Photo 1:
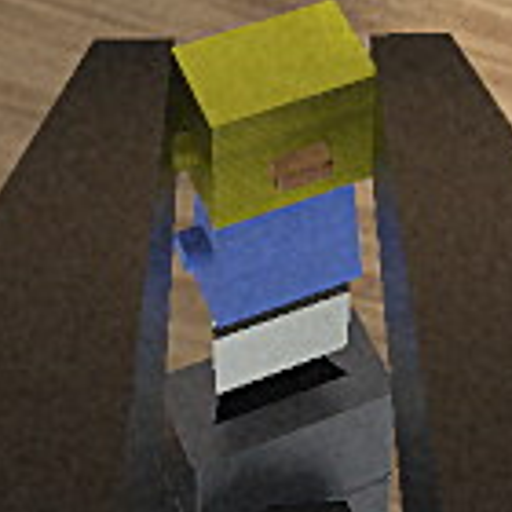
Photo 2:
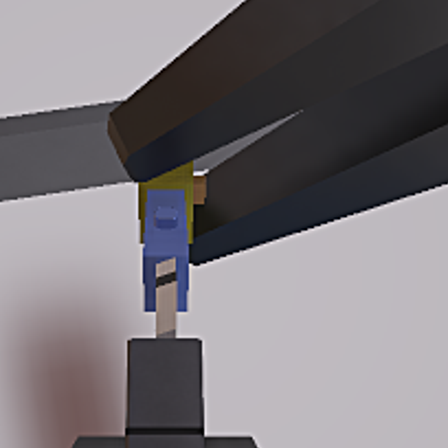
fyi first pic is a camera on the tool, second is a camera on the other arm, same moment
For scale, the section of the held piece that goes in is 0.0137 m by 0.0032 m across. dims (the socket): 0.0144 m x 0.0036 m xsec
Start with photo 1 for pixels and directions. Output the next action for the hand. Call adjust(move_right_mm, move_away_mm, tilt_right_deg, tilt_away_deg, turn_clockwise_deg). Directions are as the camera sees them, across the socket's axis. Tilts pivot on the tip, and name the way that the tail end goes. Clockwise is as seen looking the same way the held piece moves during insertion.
adjust(-0.1, 0.2, 0, 0, 0)
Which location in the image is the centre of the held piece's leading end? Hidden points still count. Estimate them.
(275, 357)
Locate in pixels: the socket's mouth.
(275, 384)
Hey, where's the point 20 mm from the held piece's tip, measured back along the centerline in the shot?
(275, 229)
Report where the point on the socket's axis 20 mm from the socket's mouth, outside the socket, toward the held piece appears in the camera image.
(273, 260)
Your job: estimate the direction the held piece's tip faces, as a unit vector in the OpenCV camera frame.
[0.00, 0.77, 0.63]
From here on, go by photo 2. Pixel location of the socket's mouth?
(164, 380)
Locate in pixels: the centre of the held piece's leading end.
(165, 354)
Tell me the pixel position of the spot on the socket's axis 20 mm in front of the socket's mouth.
(164, 277)
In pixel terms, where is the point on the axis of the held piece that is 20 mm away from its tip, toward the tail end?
(165, 255)
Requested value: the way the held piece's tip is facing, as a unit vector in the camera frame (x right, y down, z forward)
[0.00, 0.77, -0.64]
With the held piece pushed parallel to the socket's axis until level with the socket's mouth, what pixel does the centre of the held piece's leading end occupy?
(165, 380)
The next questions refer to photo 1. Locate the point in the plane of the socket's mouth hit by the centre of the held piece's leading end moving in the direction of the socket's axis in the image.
(276, 386)
